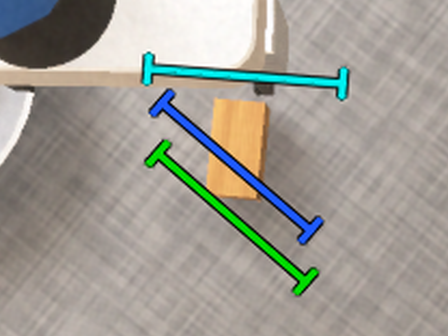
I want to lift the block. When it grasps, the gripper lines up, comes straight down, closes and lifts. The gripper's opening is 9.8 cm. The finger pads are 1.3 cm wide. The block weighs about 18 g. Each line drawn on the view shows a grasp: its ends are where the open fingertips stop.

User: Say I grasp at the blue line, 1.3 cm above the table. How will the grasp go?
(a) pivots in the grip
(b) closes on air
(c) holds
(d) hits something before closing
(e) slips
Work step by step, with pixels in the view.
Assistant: Open fingertips: (162, 103) and (310, 230)
Way in: clear.
The fingers overlap it by 1.2 cm from their tips.
Width at the pads: 3.8 cm
Once gripped, the pads press on it head-on.
Weight: about 18 g
Center of mass: (238, 150), 0.8 cm horizontally from the middle of where it's gripped
The pads can hold that.
Answer: c
